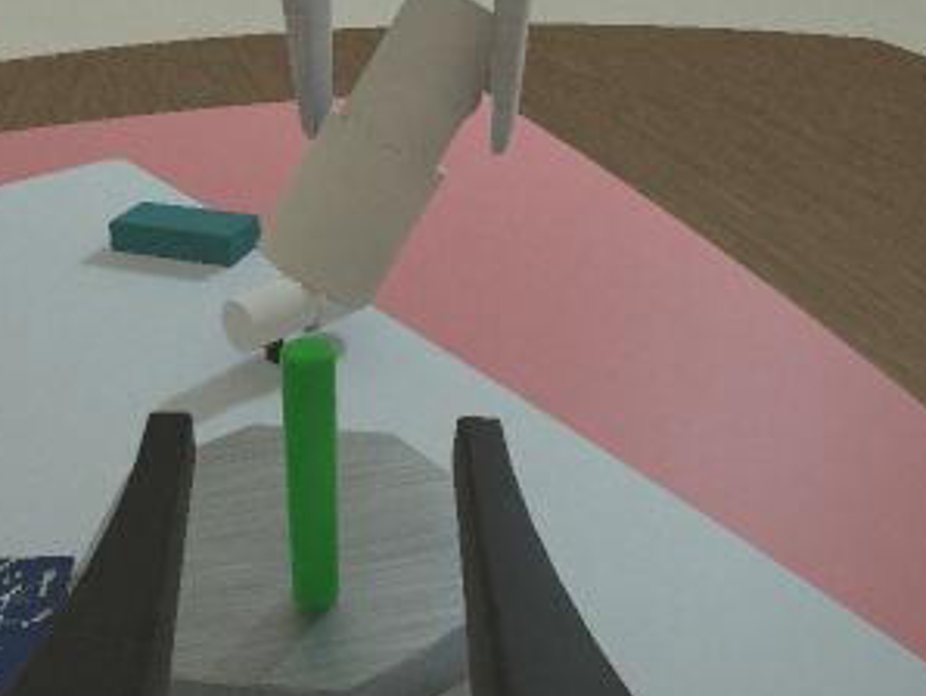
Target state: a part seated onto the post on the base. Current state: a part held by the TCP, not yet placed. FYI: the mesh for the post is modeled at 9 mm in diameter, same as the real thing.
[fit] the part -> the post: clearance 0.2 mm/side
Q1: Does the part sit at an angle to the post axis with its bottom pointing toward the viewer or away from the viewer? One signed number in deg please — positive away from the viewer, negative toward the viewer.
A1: -8
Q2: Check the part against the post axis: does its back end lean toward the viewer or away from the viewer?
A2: Away
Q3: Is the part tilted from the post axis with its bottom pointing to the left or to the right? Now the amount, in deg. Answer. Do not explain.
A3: 30° left
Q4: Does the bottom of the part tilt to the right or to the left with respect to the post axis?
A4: Left
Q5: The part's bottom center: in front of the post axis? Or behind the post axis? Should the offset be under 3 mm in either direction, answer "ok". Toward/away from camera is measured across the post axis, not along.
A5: ok
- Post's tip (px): (307, 347)
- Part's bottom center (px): (312, 273)
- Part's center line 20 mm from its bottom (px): (377, 160)
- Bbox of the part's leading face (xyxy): [256, 240, 368, 308]
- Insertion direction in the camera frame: [0.02, 0.85, 0.52]
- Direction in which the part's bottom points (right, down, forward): [-0.48, 0.81, 0.34]
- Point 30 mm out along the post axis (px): (302, 167)
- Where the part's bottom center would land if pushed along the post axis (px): (314, 350)
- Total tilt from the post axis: 31°
